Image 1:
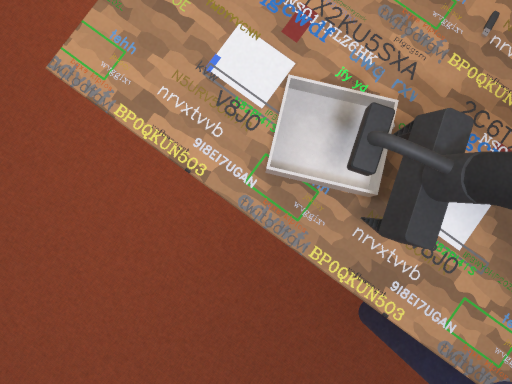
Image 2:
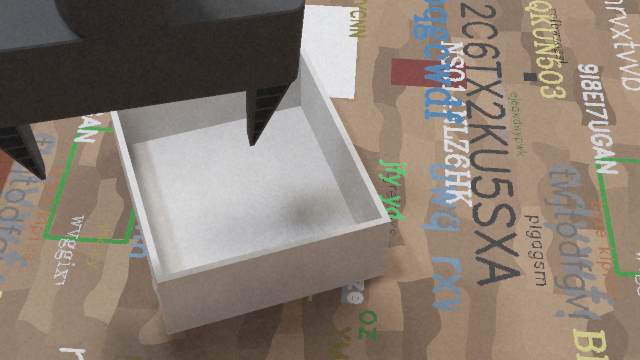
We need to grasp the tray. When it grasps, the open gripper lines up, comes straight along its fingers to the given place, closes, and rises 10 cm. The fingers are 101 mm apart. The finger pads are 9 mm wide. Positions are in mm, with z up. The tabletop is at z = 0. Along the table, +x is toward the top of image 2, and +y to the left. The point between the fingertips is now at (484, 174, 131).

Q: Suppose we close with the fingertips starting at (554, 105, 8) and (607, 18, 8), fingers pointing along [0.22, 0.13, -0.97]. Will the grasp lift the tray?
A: Yes
